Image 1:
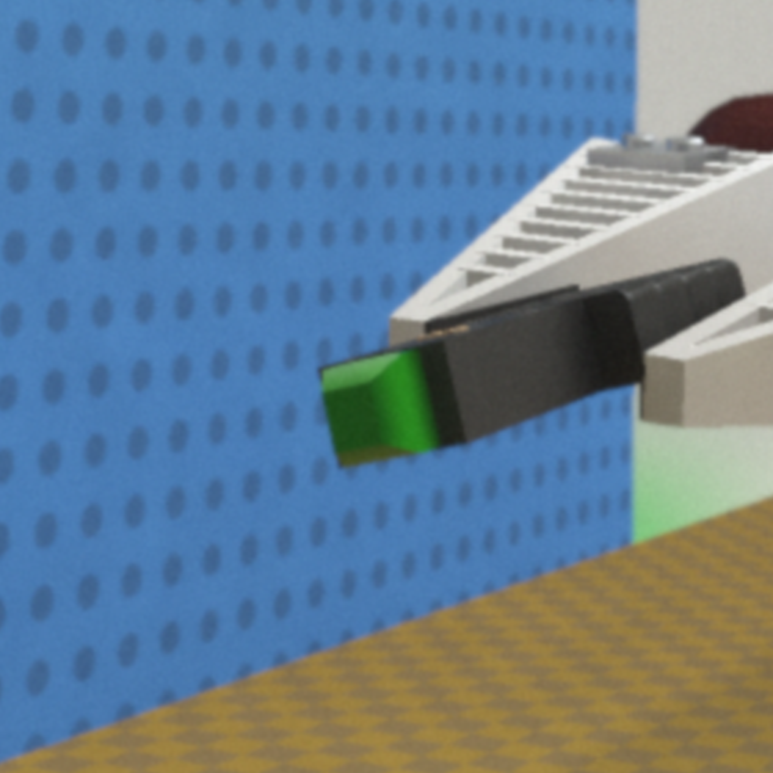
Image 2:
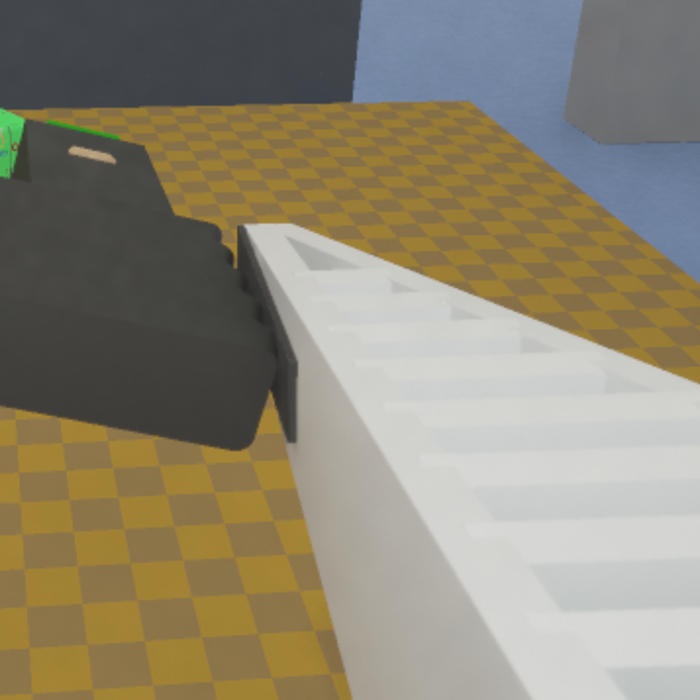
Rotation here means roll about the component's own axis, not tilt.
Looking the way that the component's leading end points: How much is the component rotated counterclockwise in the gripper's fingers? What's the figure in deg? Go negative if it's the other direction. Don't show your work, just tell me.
-16.6
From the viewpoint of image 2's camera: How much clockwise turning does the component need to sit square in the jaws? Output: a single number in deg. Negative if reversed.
-16.6
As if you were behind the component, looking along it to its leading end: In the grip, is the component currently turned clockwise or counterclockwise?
Clockwise
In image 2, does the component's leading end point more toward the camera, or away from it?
Away
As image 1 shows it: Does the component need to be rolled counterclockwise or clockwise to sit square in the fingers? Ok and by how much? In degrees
Clockwise, 16.6°
